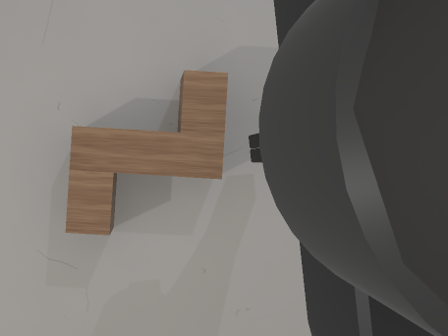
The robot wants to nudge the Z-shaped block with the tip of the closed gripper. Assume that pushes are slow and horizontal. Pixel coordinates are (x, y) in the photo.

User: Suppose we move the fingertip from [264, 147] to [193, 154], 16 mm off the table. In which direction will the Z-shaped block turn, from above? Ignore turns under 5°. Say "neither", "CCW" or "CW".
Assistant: neither
